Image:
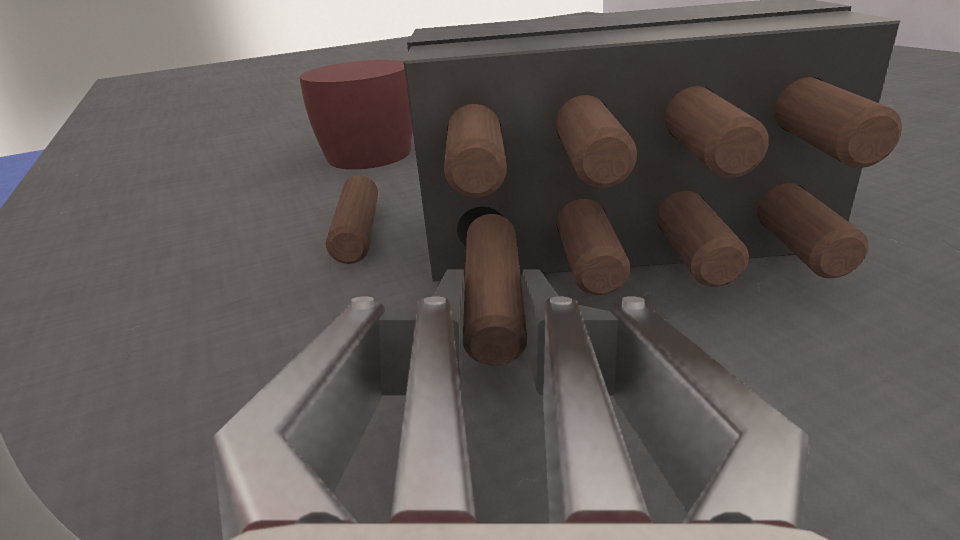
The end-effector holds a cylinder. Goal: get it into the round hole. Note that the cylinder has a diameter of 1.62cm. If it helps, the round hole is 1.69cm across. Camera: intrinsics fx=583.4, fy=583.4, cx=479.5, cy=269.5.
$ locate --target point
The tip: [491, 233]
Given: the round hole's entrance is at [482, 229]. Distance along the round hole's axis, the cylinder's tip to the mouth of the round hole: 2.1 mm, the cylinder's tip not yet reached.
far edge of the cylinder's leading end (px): [492, 249]
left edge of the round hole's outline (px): [457, 231]
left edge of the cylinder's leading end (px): [473, 234]
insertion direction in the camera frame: [-0.02, -0.49, 0.87]
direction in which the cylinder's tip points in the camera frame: [0.00, -0.53, 0.85]
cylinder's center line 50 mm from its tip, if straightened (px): [497, 317]
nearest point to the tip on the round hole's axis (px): [482, 232]

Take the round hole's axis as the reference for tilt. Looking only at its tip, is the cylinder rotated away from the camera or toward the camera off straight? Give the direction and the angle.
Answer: Toward the camera, 2°

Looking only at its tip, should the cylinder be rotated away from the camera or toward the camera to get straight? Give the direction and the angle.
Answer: Away from the camera, 2°

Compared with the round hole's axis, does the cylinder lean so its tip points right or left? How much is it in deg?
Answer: right, 1°

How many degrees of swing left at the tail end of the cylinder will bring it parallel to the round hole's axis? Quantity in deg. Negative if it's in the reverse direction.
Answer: -1

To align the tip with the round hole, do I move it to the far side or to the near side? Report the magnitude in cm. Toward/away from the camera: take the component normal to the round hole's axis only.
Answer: near side, 0.06 cm
